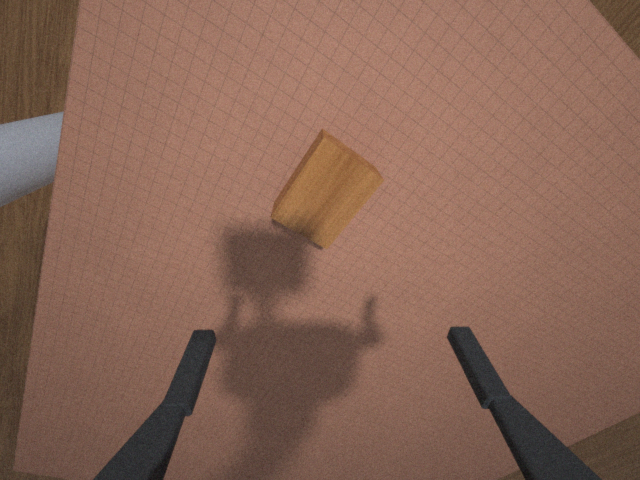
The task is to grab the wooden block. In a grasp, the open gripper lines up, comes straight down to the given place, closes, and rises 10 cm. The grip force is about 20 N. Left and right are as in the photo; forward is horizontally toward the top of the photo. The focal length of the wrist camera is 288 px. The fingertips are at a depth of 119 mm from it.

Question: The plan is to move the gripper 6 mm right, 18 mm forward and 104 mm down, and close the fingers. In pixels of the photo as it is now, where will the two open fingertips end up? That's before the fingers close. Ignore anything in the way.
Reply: [262, 193] and [401, 194]

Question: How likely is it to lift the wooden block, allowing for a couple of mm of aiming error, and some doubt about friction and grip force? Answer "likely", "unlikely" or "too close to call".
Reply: likely

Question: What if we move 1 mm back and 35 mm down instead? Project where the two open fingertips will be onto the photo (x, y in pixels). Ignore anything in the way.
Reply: [235, 280] and [419, 279]

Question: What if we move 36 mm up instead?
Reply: [183, 429] and [494, 421]

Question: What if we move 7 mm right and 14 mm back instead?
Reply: [237, 355] and [455, 352]

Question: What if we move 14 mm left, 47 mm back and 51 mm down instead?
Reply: [228, 321] and [377, 319]

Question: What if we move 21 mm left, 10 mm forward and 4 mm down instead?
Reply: [160, 309] and [398, 307]

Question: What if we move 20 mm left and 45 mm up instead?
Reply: [96, 469] and [442, 459]

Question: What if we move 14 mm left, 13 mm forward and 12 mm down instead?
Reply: [183, 292] and [410, 290]
